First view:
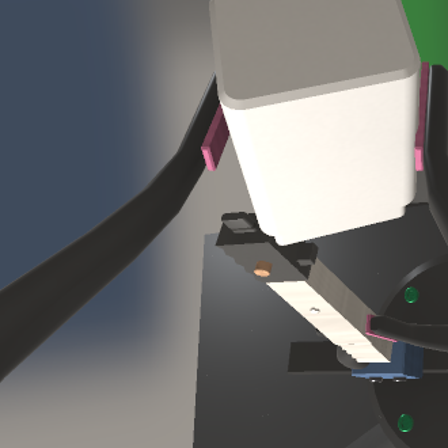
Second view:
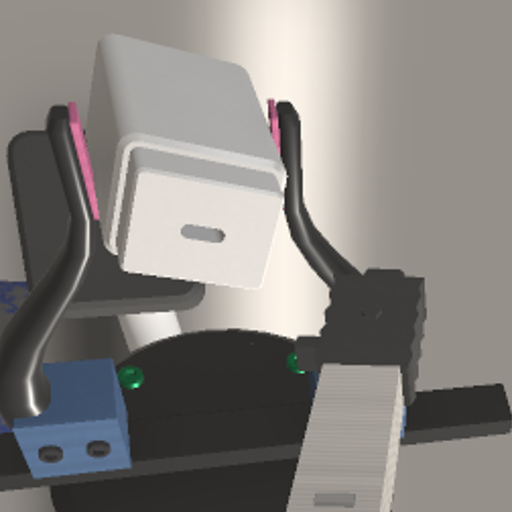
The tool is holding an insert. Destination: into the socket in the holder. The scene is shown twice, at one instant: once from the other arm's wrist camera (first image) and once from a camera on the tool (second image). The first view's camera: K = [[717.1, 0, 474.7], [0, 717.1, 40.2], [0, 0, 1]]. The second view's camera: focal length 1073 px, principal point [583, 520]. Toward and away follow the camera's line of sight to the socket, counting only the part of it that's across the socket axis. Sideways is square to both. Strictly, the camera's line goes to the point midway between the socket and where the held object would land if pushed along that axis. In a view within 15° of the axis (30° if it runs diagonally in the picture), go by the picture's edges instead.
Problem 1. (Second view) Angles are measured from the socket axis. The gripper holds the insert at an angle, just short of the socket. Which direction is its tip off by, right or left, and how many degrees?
Right, 20 degrees
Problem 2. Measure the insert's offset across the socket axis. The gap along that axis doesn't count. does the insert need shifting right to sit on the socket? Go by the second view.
no
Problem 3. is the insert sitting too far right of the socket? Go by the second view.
yes
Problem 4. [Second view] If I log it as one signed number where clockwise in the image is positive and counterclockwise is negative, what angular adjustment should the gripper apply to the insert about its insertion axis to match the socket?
22°
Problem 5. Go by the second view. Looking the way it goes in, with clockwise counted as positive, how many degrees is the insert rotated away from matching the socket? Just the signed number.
-22
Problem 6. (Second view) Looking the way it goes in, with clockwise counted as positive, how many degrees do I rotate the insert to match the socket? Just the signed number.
+22
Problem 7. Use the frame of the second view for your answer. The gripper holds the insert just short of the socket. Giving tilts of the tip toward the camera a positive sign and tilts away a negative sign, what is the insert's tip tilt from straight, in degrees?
-3°
